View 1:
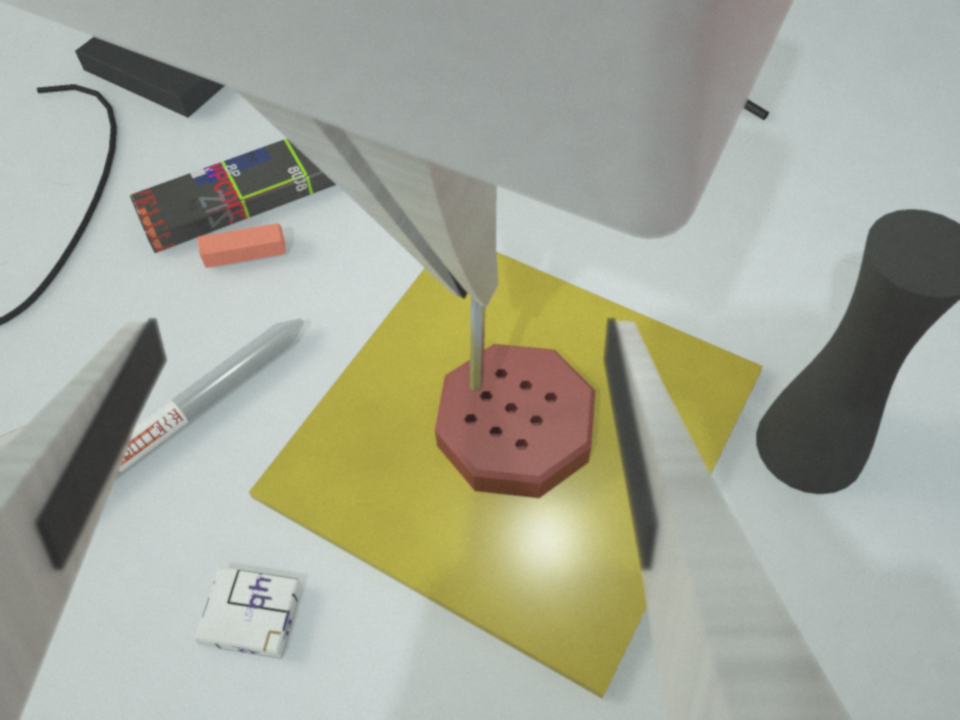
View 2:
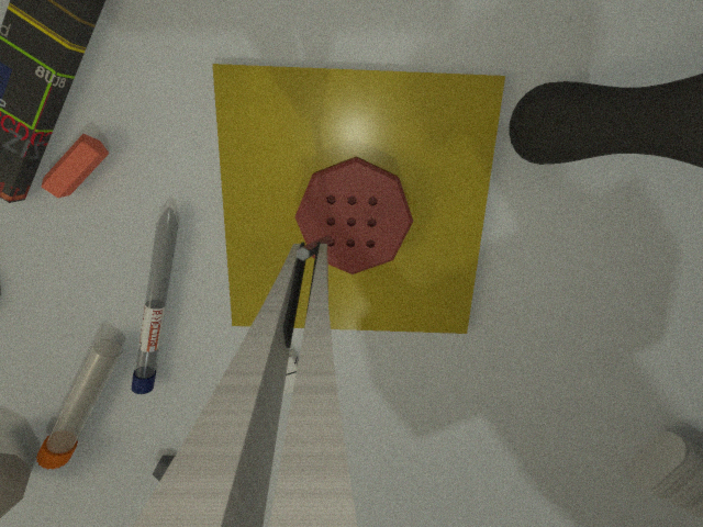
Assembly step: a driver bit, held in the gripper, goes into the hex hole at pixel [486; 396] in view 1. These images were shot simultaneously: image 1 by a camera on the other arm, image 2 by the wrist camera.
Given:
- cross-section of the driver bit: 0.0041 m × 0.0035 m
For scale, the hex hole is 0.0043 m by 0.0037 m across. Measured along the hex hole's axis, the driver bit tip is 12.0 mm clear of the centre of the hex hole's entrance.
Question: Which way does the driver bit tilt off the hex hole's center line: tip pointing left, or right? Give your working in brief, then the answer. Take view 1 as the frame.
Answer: Tip at (476, 387)
30 mm back along its center line: (478, 312)
If it were straight, that would be at (473, 329)
The difference has a component of 5.0 px right
At about 3.65 px/mm, that's 5.0 / 3.65 = 1.4 mm
Its back end leans asin(1.4 / 30) = 3° that way, so its tip points left
Final answer: Left

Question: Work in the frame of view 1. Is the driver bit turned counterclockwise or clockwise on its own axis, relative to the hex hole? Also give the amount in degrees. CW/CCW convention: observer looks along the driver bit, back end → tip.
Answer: 2 degrees counterclockwise

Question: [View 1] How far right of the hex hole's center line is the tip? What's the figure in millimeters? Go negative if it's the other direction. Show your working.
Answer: Tip at (476, 387), hex hole at (486, 396)
Gap along the axis ≈ 12.0 mm
Pushed straight in, it lands at (477, 407)
Its miss has a component of 9.0 px left
Scale that way ≈ 3.21 px/mm
Offset = 9.0 / 3.21 = 2.8 mm
Final answer: -2.8

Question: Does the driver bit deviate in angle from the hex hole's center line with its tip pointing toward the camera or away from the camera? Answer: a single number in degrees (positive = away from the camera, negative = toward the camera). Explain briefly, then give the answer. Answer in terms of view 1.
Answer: If it were straight, the driver bit would be seen about 32° from end-on
It's seen about 44° from end-on
Its back end leans 44 - 32 = 12° away from the camera, so its tip points toward the camera
Final answer: -12

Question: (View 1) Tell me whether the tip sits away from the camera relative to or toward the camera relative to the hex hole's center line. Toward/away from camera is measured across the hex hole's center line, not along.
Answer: Toward

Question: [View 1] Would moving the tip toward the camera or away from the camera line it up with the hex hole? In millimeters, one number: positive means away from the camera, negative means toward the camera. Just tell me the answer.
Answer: 4.1
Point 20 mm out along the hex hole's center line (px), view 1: (485, 361)
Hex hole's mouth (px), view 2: (330, 221)
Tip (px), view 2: (328, 239)
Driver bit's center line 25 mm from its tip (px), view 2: (318, 245)
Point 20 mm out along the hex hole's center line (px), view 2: (327, 233)
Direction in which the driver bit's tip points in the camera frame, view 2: [0.06, -0.12, 0.99]
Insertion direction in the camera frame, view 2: [0.00, -0.32, 0.95]
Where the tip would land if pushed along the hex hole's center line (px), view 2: (330, 232)

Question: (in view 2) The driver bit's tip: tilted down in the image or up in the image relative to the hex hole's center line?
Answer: Down
